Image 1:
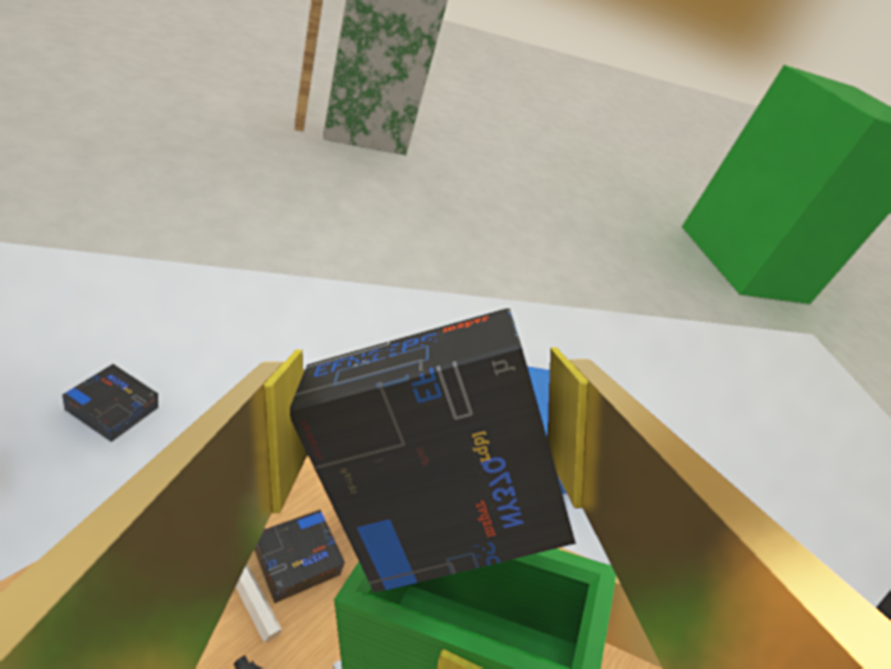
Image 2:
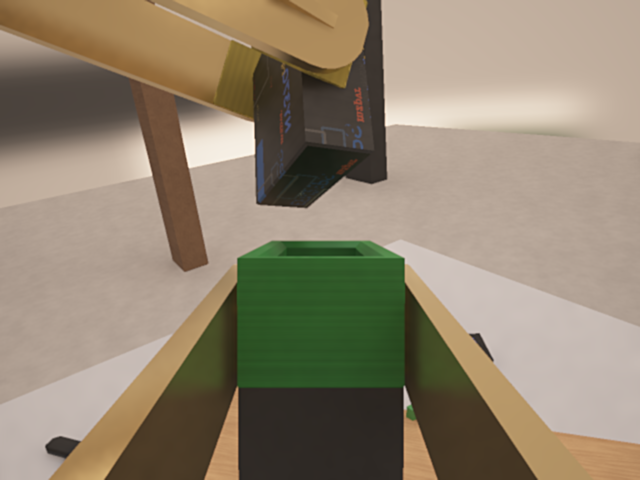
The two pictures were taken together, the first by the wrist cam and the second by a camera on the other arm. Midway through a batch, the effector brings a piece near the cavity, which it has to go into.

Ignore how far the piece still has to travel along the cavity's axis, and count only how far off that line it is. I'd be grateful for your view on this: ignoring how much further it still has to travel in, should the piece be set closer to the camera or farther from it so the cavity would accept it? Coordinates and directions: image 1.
farther
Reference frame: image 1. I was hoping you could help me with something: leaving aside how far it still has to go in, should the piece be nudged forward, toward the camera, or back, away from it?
back
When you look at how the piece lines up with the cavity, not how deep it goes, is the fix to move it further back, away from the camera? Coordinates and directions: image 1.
Yes
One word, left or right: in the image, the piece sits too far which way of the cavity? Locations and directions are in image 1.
left
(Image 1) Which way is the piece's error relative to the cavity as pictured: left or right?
Left
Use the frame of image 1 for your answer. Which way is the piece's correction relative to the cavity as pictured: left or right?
Right
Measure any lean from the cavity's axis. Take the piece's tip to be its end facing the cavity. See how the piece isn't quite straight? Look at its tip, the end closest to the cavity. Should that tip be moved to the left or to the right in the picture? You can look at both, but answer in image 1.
Left
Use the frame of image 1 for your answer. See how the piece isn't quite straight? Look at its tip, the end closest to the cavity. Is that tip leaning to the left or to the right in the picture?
Right
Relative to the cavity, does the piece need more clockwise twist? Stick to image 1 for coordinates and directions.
Yes.
